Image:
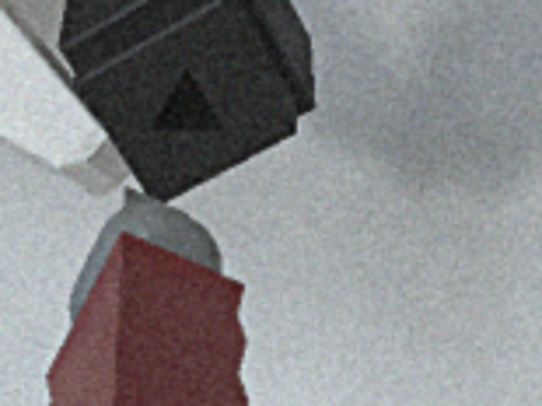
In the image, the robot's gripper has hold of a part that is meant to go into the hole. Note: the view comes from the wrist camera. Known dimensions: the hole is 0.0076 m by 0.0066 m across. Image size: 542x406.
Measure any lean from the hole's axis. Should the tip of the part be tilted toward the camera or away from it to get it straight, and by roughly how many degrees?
Away from the camera, 2°
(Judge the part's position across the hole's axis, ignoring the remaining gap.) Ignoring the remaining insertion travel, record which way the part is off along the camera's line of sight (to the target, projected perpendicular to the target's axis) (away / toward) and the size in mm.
Toward, 2 mm
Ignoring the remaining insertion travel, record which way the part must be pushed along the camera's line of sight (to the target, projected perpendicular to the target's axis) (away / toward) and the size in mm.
Away, 2 mm
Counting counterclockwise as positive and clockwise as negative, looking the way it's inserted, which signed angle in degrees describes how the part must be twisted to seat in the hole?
-33°
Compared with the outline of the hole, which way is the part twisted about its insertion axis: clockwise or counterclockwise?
It's twisted counterclockwise.
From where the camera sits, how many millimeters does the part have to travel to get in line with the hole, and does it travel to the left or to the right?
3 mm, to the right
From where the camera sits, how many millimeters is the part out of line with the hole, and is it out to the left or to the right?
3 mm, to the left
